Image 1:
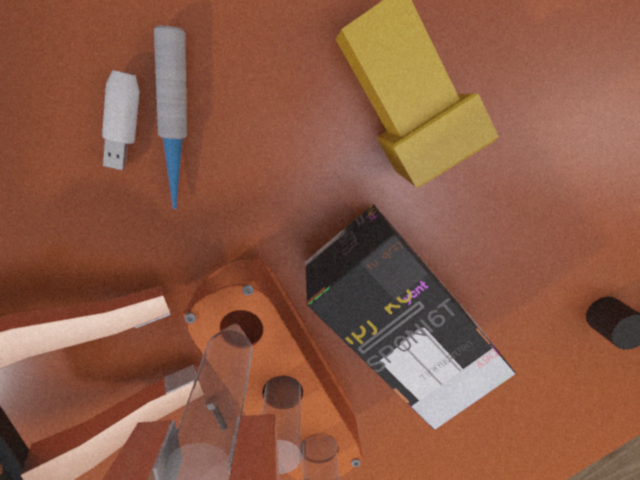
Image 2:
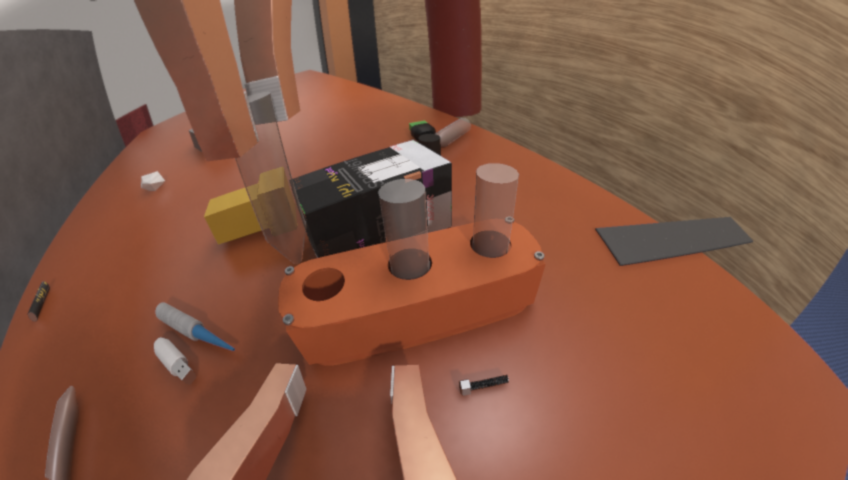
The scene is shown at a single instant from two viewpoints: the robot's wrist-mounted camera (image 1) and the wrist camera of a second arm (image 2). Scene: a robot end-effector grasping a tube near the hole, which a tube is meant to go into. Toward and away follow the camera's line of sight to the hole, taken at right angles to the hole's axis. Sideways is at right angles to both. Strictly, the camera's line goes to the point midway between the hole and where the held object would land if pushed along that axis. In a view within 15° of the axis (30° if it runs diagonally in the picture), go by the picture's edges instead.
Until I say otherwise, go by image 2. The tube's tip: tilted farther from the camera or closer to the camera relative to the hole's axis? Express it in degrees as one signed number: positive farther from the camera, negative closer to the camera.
-1

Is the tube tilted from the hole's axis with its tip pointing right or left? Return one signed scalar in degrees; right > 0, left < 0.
-1

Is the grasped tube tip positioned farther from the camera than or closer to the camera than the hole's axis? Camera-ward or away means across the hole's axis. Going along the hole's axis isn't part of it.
Farther

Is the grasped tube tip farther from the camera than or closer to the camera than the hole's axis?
Farther
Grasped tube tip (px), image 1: (235, 328)
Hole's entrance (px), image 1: (241, 329)
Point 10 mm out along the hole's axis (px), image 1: (238, 342)
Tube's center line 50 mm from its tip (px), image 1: (212, 420)
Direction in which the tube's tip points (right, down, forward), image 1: [-0.06, -0.32, 0.94]
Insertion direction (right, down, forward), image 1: [-0.05, -0.33, 0.94]
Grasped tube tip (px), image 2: (297, 260)
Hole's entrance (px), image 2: (323, 283)
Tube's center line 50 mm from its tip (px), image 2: (257, 147)
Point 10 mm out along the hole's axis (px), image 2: (316, 267)
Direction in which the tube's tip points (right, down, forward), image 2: [0.05, 0.77, 0.63]
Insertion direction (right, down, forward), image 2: [0.05, 0.77, 0.64]
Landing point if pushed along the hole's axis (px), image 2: (306, 282)
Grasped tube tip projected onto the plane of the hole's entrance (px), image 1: (239, 313)
